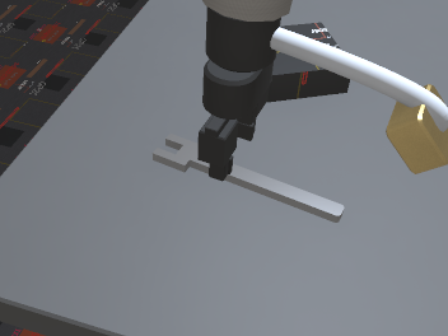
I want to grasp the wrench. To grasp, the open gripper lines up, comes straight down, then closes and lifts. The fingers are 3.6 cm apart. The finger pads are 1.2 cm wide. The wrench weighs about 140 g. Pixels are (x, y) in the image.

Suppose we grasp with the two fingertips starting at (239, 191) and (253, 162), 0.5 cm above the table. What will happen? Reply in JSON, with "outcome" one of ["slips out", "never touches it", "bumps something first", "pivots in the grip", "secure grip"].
{"outcome": "secure grip"}
